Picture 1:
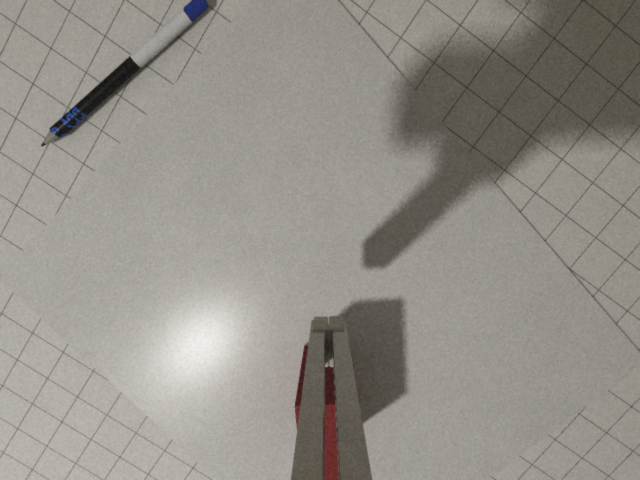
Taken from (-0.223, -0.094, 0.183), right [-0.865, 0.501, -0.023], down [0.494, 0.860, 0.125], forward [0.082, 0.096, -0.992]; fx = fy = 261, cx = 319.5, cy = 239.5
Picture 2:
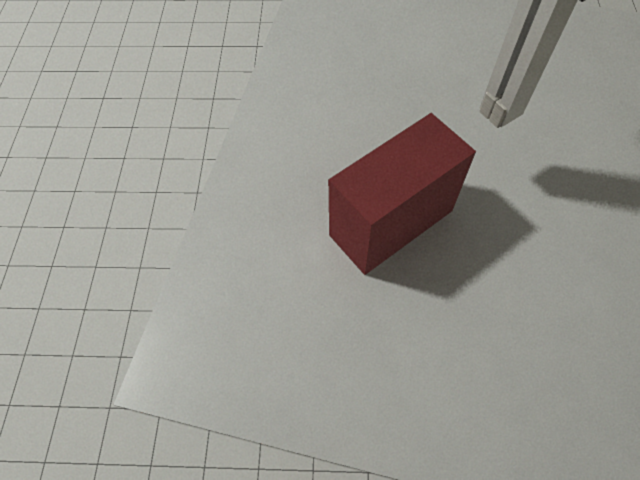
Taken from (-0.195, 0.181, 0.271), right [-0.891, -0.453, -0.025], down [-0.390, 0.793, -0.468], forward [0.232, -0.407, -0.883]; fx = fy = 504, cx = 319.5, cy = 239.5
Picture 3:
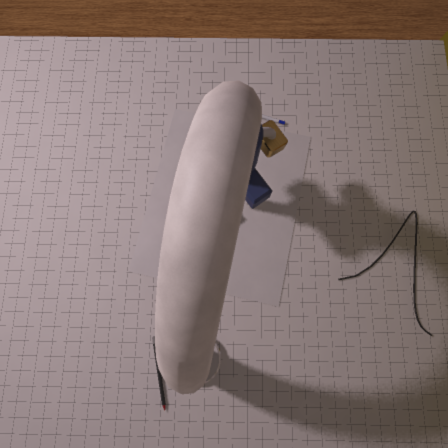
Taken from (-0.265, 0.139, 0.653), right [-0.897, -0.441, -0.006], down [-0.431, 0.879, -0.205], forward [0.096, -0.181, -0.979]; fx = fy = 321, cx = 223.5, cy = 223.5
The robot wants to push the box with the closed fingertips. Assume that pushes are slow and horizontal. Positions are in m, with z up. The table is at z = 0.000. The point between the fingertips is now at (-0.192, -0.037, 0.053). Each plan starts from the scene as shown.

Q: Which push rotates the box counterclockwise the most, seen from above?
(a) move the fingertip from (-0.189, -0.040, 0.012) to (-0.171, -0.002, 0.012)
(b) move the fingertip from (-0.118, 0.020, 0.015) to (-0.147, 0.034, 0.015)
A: (b)

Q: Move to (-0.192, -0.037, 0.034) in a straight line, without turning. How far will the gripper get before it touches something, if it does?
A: All the way

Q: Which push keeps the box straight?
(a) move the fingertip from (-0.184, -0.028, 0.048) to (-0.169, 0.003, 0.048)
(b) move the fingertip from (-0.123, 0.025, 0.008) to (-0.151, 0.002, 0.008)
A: (a)

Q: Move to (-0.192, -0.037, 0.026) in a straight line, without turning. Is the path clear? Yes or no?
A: Yes

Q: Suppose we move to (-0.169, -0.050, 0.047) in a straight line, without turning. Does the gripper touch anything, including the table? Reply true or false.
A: false
